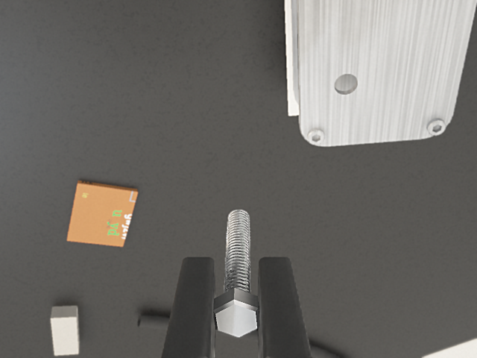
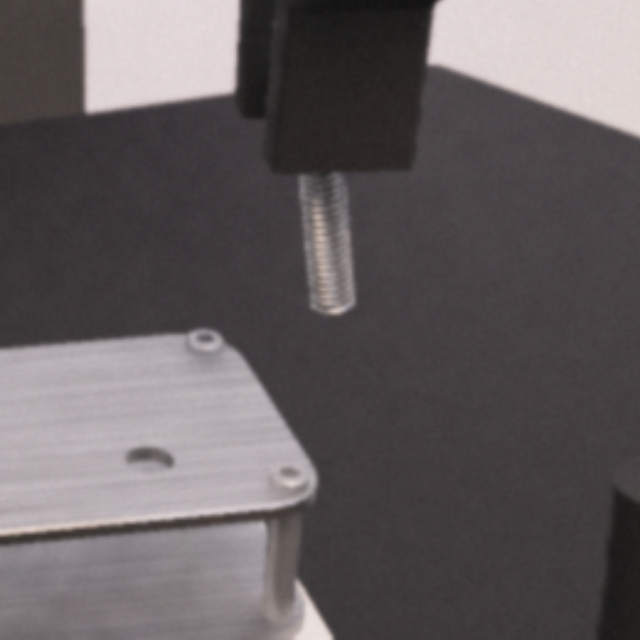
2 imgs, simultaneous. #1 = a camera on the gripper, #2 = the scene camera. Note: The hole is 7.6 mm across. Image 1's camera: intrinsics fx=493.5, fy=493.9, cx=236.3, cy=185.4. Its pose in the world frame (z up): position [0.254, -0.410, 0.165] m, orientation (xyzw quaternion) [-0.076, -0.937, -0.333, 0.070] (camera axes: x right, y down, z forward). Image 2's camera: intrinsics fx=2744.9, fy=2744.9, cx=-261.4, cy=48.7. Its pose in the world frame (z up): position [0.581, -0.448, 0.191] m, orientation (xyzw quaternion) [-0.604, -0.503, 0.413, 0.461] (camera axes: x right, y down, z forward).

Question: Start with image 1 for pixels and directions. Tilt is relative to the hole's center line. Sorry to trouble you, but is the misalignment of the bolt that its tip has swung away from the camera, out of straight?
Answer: Yes
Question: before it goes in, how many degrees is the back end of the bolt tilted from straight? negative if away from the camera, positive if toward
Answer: +9°
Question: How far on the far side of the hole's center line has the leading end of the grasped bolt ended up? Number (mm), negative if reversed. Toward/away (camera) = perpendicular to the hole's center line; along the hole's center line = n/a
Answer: 7.9
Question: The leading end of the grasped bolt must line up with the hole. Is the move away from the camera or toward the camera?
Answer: toward
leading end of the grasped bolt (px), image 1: x=238, y=217
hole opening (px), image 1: x=346, y=84
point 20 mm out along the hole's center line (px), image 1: x=357, y=117
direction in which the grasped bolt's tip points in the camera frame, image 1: [0.02, -0.51, 0.86]
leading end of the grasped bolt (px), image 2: x=332, y=303
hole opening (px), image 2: x=149, y=460
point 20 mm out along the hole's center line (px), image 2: x=156, y=346
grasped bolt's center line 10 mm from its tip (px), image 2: x=327, y=239
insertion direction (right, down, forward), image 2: [0.01, 0.91, 0.41]
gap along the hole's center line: 46.2 mm
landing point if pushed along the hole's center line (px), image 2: x=306, y=588
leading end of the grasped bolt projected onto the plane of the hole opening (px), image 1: x=238, y=125
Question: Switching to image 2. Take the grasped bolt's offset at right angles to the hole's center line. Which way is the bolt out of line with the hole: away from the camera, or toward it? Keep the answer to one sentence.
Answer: It is out of line toward the camera.
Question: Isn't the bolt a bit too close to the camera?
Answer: Yes
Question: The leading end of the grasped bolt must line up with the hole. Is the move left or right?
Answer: left
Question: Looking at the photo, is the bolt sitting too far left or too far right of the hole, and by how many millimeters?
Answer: Too far right, 24.1 mm
